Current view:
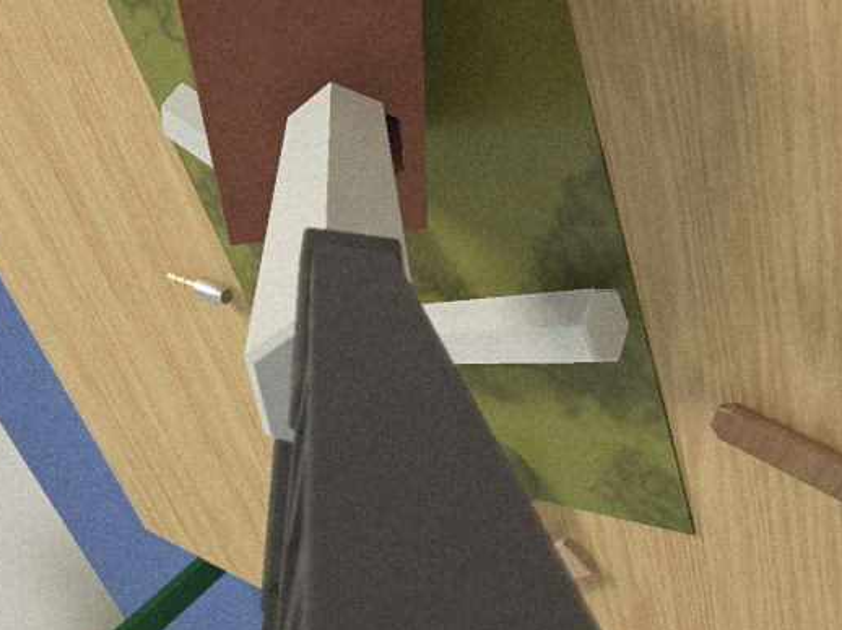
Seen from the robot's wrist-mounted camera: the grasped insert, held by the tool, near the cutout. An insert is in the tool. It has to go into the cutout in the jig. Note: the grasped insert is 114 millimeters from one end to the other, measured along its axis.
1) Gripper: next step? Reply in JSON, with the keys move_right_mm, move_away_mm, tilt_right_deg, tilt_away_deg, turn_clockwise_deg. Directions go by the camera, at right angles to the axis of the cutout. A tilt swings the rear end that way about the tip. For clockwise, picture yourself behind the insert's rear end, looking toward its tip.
{"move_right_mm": 5.0, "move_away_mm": 9.3, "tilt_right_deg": 0, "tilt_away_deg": 7, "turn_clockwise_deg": 3}
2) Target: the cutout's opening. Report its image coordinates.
x=358, y=149
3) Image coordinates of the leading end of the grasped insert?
x=339, y=136
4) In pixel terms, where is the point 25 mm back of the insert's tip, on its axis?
x=339, y=169
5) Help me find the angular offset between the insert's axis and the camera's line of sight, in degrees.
17
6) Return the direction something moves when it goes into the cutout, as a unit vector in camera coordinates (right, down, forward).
[0.01, -0.66, 0.75]
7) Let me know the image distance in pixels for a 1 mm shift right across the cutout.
3.6
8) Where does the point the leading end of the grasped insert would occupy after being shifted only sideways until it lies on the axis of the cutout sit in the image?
x=358, y=169
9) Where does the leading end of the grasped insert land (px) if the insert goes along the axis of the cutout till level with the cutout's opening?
x=339, y=117
